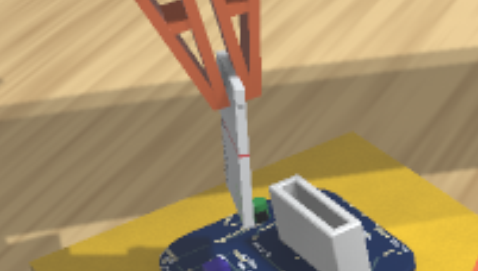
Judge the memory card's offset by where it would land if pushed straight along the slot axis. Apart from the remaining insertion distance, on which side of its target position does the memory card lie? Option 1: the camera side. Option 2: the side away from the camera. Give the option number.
2
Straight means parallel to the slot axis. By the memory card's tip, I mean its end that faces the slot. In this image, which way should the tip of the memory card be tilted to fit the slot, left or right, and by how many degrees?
Right, 8 degrees
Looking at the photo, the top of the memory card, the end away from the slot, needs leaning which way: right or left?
left
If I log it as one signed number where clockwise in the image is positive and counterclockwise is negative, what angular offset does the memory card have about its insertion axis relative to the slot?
15°
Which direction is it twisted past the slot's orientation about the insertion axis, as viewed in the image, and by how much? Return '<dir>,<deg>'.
clockwise,15
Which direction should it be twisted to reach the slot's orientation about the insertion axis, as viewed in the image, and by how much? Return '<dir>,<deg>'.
counterclockwise,15
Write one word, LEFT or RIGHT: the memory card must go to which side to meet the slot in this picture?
RIGHT
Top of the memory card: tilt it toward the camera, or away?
Toward
